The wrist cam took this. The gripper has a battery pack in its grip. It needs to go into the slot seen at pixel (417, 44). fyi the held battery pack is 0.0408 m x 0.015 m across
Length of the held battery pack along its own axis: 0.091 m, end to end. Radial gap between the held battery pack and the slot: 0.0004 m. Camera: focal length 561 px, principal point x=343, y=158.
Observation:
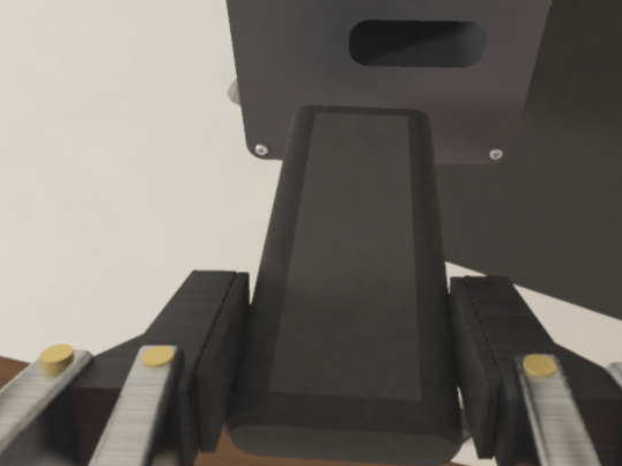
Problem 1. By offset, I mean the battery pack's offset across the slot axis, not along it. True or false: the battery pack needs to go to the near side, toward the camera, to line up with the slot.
True

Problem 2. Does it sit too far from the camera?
Yes.

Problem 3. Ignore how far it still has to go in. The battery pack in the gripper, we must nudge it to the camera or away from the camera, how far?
To the camera, 14 mm.

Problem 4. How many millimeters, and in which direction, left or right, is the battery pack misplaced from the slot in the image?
18 mm, left

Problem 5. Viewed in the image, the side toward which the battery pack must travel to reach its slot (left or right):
Right

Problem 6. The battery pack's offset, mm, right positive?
-18 mm

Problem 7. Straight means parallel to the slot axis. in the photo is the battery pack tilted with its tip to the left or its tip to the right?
right

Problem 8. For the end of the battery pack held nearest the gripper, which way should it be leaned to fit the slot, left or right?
right

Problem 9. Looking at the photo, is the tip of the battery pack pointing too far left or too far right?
It's pointing too far right.
